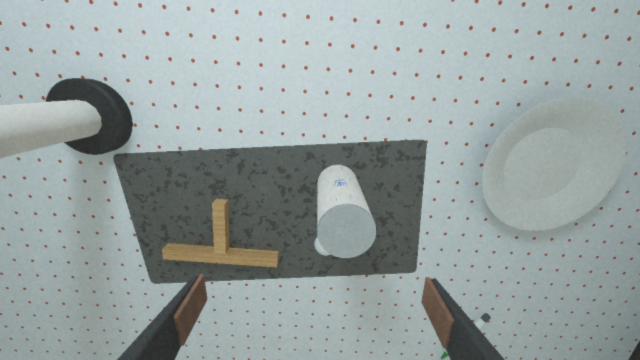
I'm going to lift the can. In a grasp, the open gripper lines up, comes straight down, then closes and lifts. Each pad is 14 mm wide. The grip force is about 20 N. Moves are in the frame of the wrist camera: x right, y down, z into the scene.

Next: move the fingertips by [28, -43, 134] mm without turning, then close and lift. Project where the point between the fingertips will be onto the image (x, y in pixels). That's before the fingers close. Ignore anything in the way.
[348, 184]

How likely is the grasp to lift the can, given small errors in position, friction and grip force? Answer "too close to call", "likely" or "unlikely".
unlikely

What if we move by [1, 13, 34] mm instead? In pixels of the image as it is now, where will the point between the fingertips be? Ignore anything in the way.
[317, 286]

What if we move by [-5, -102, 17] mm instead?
[305, 71]

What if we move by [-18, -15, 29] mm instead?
[282, 238]

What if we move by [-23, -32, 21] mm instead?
[270, 209]

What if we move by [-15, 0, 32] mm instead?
[288, 265]

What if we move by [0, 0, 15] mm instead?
[315, 275]

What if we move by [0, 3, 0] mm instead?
[315, 294]
